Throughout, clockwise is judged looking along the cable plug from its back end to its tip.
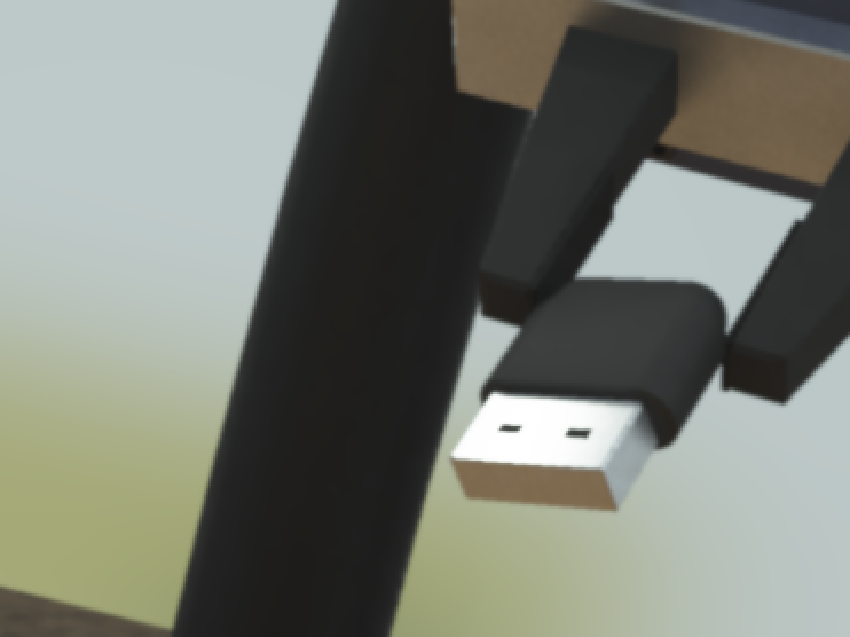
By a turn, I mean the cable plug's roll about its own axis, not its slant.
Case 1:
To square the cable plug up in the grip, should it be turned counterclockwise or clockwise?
counterclockwise
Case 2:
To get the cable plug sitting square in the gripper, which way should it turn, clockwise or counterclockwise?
counterclockwise
